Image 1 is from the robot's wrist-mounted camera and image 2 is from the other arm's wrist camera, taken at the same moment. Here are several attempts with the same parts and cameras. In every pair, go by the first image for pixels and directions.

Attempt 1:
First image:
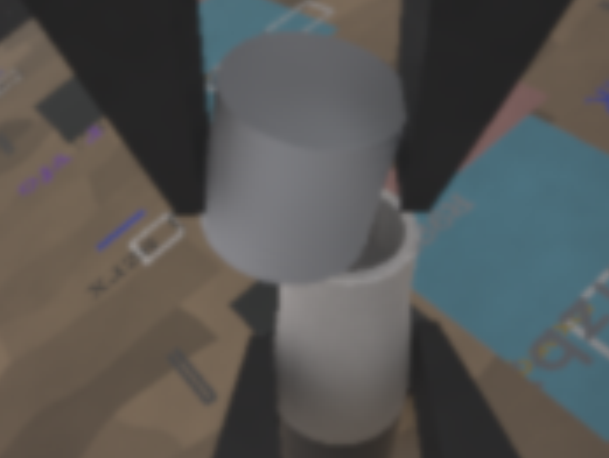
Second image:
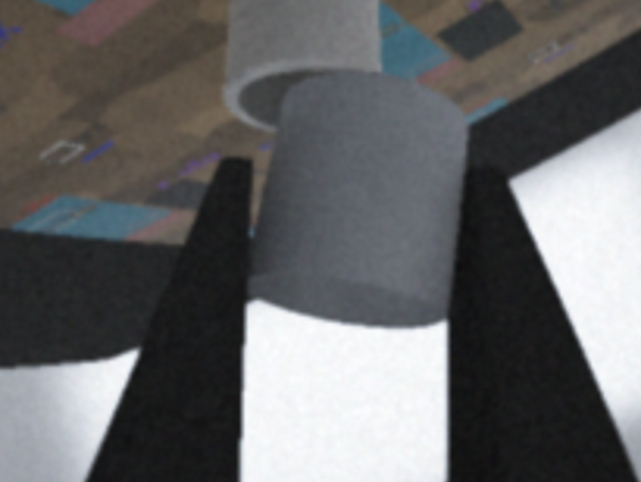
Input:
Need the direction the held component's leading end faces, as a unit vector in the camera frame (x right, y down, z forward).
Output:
[-0.15, 0.58, 0.80]

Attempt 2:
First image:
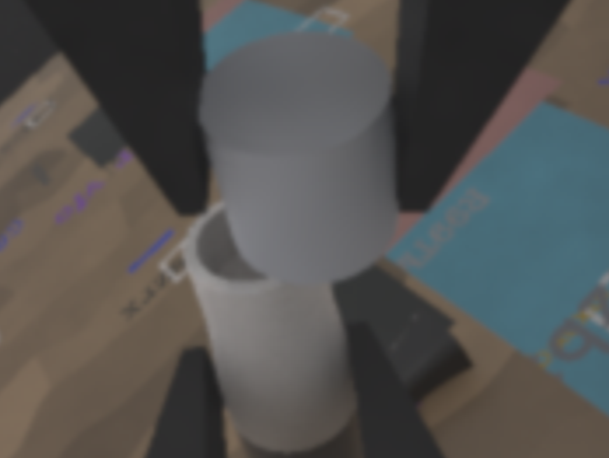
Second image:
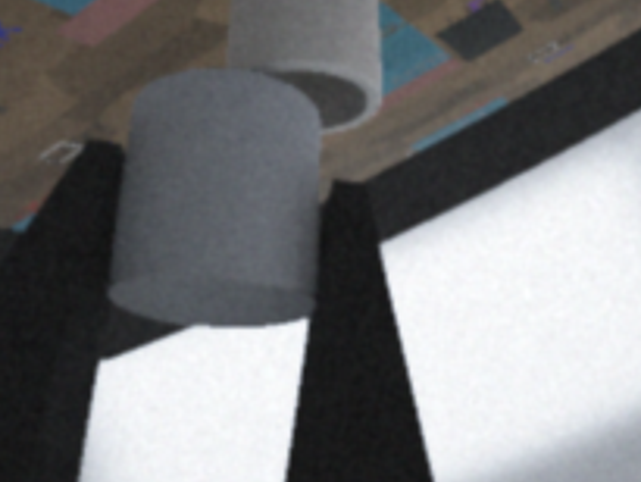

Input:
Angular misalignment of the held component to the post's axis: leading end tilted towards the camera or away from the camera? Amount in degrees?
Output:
Away, 3°

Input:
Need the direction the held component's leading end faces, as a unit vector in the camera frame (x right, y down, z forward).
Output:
[0.14, 0.55, 0.82]

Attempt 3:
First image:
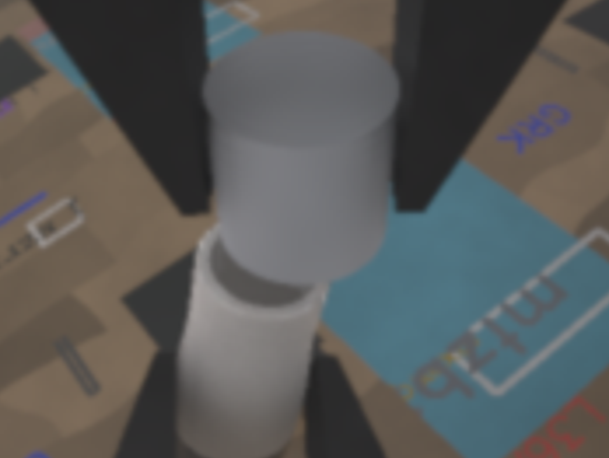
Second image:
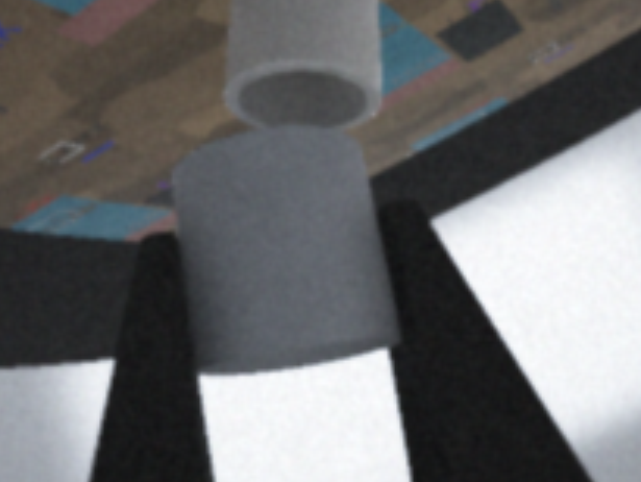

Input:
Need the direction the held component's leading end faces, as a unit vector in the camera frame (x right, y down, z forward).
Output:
[0.02, 0.59, 0.81]
